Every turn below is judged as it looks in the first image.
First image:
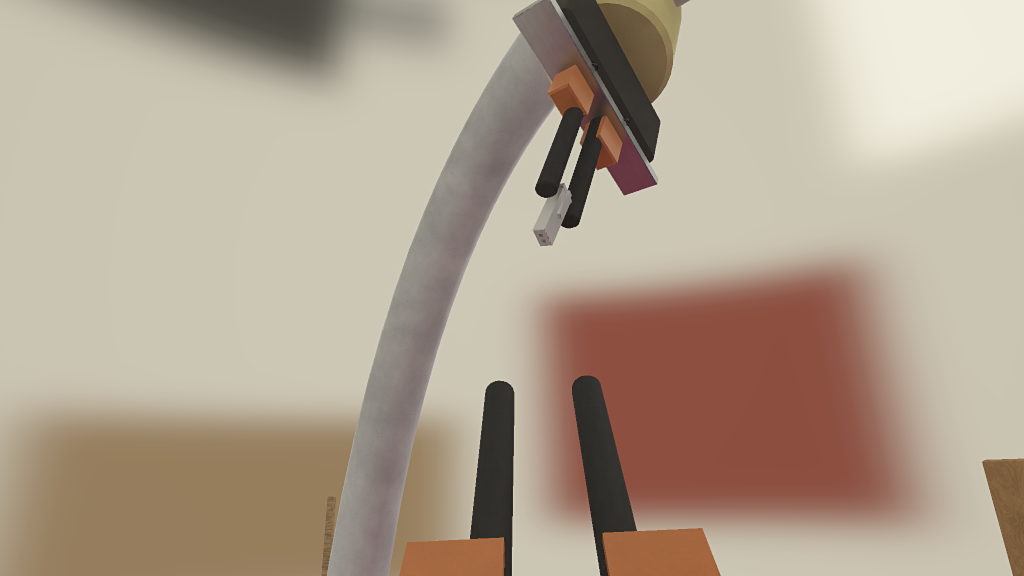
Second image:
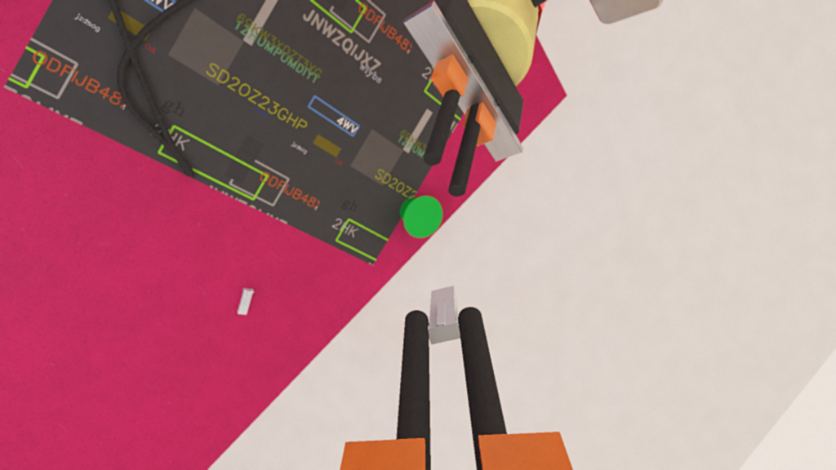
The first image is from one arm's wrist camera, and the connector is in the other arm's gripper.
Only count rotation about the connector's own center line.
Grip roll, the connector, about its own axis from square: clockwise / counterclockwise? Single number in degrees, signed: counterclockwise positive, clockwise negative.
-12
